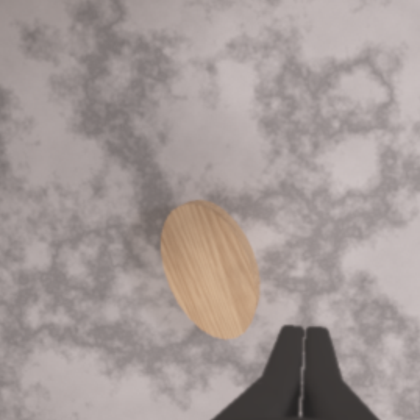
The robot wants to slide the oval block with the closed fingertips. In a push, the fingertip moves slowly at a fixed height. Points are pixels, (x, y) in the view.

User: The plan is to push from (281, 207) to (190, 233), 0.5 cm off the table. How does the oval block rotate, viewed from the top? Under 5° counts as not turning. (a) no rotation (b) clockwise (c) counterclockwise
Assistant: c
